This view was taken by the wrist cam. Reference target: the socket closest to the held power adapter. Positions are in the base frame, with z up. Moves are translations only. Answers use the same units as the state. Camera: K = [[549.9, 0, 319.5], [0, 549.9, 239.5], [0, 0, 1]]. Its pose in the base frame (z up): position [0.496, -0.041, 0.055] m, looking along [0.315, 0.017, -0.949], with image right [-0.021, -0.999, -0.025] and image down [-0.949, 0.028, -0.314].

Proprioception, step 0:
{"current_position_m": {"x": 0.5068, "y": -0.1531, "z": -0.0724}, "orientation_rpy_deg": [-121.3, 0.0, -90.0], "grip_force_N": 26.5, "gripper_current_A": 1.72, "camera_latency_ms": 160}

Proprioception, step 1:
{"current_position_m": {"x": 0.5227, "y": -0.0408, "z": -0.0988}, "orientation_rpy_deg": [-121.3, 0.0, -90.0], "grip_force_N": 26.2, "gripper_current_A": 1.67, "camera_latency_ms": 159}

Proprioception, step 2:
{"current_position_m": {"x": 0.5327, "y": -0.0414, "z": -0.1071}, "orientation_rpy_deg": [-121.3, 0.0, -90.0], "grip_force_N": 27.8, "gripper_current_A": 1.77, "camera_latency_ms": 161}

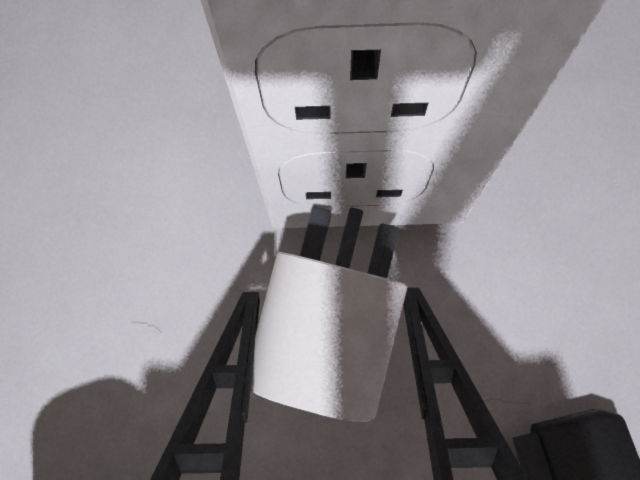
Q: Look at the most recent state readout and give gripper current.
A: 1.77 A
